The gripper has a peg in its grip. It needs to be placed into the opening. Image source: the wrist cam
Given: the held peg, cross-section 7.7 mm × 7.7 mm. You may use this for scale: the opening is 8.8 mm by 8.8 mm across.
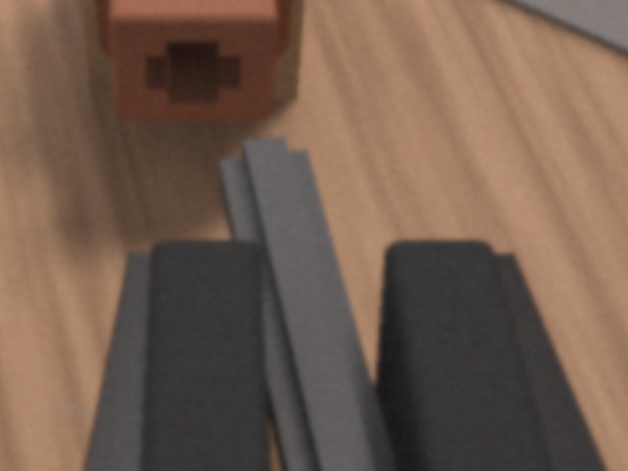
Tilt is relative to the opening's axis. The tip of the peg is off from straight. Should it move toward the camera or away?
toward

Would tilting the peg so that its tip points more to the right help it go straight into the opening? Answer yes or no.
yes

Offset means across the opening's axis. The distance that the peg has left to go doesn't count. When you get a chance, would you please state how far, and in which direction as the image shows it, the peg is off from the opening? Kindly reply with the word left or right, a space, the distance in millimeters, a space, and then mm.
right 6 mm

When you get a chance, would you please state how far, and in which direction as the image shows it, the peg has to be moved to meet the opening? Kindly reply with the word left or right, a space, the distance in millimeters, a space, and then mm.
left 6 mm
